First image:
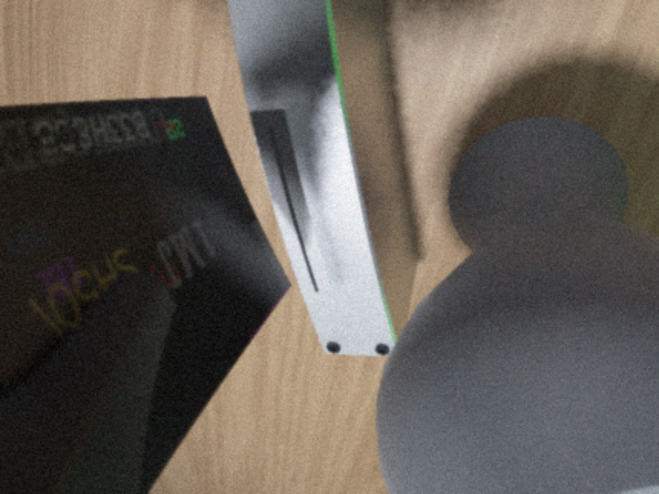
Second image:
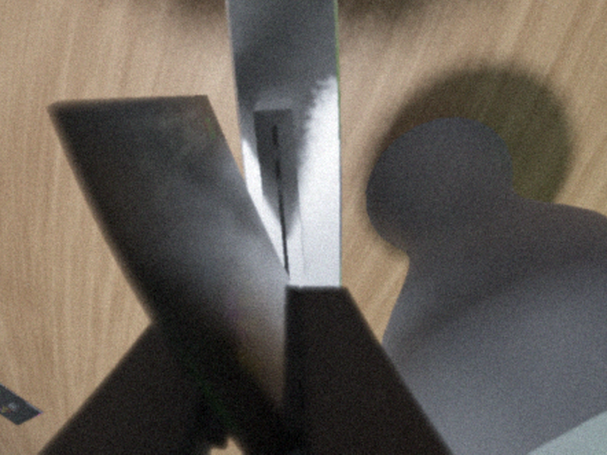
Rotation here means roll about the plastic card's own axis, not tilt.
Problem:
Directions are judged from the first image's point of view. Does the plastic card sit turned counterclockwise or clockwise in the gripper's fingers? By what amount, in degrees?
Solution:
24° counterclockwise
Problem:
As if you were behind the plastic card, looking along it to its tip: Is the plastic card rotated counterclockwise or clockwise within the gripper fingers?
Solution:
Counterclockwise
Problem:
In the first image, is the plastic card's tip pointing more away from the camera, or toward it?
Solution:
Away
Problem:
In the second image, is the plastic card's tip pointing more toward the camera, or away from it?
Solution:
Away
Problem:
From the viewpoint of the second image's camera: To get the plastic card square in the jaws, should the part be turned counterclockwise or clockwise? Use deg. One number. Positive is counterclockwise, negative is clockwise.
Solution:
-24
